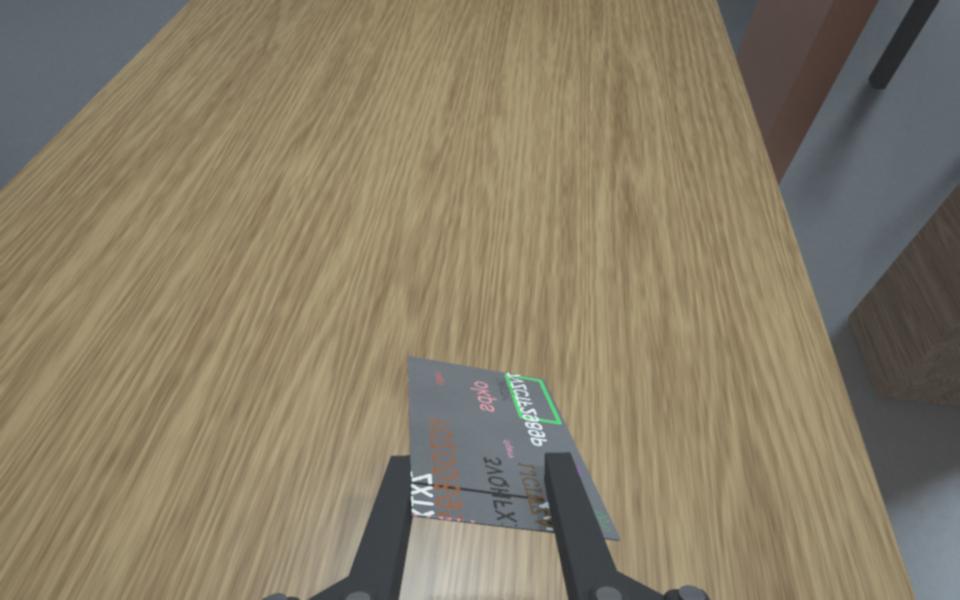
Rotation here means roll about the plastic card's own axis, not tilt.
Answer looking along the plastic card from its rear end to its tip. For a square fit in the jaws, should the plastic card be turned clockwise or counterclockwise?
Counterclockwise
